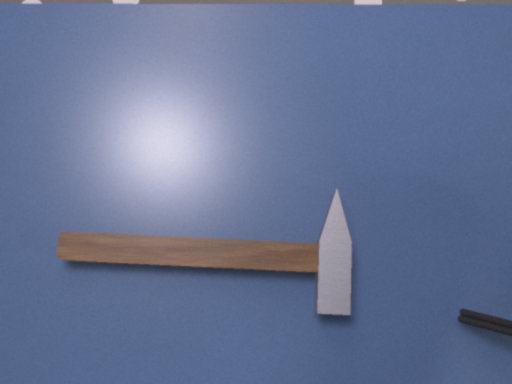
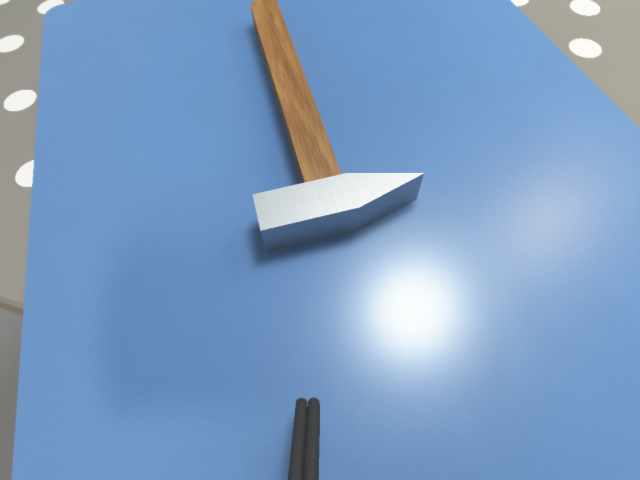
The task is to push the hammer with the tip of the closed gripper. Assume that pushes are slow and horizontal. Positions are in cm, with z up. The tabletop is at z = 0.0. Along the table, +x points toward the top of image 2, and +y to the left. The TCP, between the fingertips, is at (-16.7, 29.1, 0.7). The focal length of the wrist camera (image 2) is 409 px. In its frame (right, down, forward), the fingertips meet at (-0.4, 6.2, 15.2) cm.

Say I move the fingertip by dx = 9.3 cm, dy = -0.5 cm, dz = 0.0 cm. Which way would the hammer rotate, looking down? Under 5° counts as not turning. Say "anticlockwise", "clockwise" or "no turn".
no turn

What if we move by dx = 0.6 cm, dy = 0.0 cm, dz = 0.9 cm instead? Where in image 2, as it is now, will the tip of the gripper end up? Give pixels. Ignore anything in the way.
(306, 385)
